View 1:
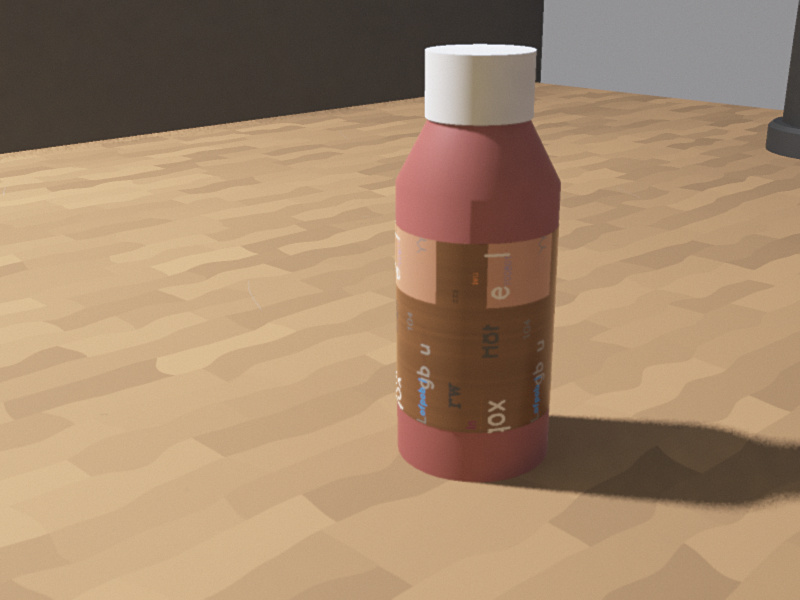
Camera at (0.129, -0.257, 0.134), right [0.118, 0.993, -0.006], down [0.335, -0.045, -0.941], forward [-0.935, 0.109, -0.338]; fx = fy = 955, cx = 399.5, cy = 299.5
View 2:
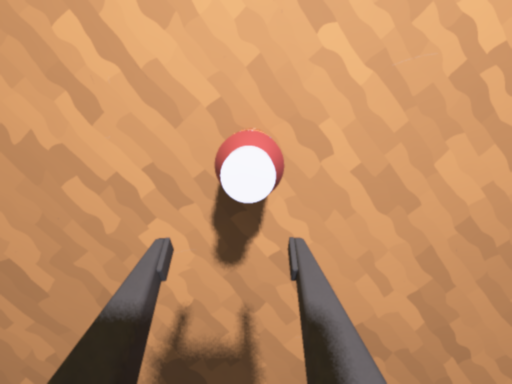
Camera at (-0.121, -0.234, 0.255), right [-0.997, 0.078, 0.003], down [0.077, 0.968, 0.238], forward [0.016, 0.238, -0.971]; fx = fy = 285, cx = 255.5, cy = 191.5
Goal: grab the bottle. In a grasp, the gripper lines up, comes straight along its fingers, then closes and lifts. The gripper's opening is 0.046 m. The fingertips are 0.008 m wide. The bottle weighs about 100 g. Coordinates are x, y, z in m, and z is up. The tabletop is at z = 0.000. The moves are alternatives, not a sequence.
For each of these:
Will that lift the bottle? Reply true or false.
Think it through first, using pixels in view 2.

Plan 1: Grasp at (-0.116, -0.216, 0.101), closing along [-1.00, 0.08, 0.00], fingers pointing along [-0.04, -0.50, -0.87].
Open fingertips: (205, 157) and (290, 157)
Their height above the table: 0.101 m
Way in: clear.
The fingers overlap it by 0.015 m from their tips.
Width at the pads: 0.027 m
Once gripped, the pads press on it head-on.
Weight: about 100 g
Center of mass: (250, 160)
The pads can hold that.
Answer: true

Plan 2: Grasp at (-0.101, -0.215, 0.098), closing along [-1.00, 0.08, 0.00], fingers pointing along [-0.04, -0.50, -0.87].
Open fingertips: (179, 160) and (263, 160)
Their height above the table: 0.098 m
Way in: a finger hits the bottle at (264, 186).
Answer: false

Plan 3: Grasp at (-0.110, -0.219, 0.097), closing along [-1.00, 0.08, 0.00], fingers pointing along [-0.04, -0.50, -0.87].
Open fingertips: (195, 152) and (278, 151)
Their height above the table: 0.097 m
Way in: clear.
The fingers overlap it by 0.020 m from their tips.
Width at the pads: 0.027 m
Once gripped, the pads press on it about 5° from head-on.
Weight: about 100 g
Center of mass: (250, 160)
The pads can hold that.
Answer: true

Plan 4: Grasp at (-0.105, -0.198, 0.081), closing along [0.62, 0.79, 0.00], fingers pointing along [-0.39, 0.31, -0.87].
Open fingertips: (214, 213) and (253, 152)
Their height above the table: 0.081 m
Way in: a finger hits the bottle at (241, 148).
Answer: false

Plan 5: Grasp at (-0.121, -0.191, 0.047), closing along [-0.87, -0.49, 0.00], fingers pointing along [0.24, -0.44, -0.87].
Open fingertips: (233, 197) and (285, 163)
Their height above the table: 0.047 m
Way in: clear.
The fingers overlap it by 0.017 m from their tips.
They only catch its edge, so the first finger pushes it aside.
Answer: false
